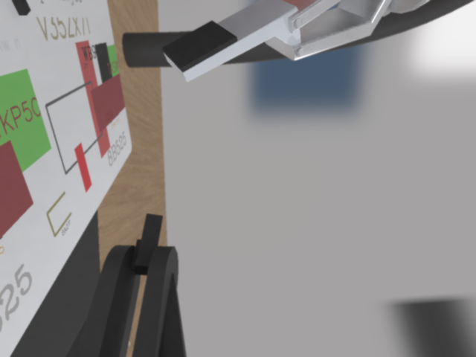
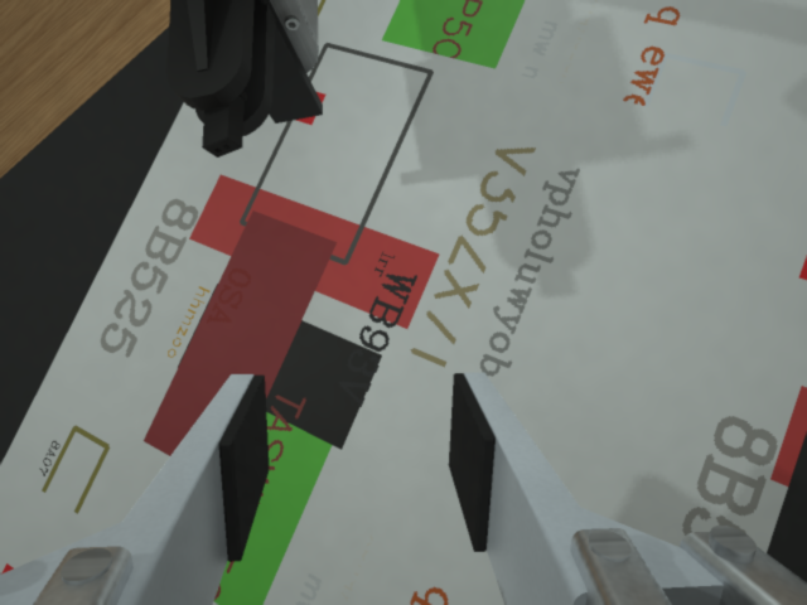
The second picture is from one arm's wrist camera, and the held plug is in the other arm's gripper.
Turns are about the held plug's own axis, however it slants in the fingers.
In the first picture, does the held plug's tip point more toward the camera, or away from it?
Away
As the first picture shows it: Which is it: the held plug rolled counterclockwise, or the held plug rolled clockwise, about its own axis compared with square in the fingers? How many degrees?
Clockwise, 14.9 degrees
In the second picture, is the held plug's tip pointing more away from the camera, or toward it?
Toward
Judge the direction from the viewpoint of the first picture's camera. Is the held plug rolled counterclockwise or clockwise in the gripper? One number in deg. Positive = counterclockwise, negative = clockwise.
-14.9
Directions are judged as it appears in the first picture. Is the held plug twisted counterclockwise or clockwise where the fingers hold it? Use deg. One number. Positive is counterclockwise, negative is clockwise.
-14.9
